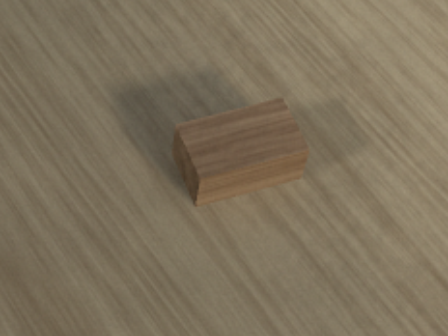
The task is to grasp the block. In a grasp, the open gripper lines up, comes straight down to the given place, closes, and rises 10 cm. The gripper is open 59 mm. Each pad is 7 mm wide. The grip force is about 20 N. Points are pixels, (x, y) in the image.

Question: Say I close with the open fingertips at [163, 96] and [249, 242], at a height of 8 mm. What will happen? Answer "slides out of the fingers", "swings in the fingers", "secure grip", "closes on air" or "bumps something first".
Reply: secure grip
